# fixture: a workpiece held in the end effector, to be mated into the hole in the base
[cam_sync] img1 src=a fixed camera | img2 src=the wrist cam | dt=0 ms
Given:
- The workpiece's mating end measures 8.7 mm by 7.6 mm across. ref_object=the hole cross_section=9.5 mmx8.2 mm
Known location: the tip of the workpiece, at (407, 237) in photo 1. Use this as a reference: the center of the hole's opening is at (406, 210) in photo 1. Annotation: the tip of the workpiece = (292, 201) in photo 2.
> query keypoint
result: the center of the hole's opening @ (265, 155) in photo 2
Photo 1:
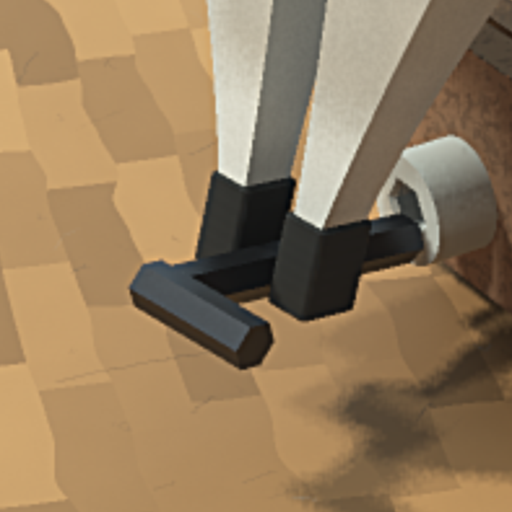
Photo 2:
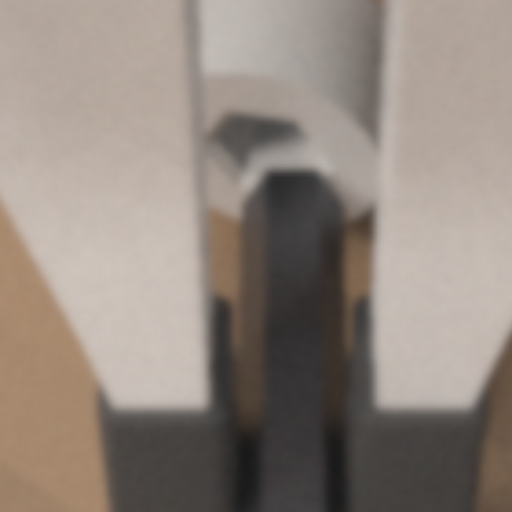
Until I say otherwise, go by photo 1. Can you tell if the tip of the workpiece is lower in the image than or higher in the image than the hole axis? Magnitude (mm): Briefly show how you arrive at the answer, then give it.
Tip at (407, 237), hole at (406, 210)
Gap along the axis ≈ 1.4 mm
Pushed straight in, it lands at (414, 235)
Its miss has a component of 25.9 px toward the bottom of the picture
Scale that way ≈ 5.91 px/mm
Offset = 25.9 / 5.91 = 4.4 mm
So: lower, 4.4 mm

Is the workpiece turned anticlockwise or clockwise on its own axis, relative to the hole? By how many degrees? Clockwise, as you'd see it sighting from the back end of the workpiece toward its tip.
clockwise, 2°

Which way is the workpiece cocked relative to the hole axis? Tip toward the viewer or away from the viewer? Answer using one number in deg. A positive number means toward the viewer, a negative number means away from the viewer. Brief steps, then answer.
If it were straight, the workpiece would be seen about 62° from end-on
It's seen about 43° from end-on
Its back end leans 62 - 43 = 19° toward the viewer, so its tip points away from the viewer
So: -19

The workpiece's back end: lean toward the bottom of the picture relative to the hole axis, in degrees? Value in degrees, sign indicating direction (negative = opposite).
-3
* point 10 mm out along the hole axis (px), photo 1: (356, 226)
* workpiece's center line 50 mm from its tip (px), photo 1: (199, 286)
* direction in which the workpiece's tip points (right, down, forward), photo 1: [0.76, -0.16, 0.63]
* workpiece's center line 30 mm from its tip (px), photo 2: (292, 462)
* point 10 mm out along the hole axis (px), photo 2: (236, 254)
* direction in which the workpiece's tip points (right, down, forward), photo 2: [0.00, -0.79, 0.61]
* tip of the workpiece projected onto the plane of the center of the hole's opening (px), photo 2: (296, 187)

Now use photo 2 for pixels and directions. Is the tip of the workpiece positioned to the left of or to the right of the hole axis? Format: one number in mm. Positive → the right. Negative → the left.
3.2

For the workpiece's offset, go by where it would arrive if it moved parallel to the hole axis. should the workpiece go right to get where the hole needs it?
no

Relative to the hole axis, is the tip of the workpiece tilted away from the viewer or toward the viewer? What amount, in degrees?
away, 17°
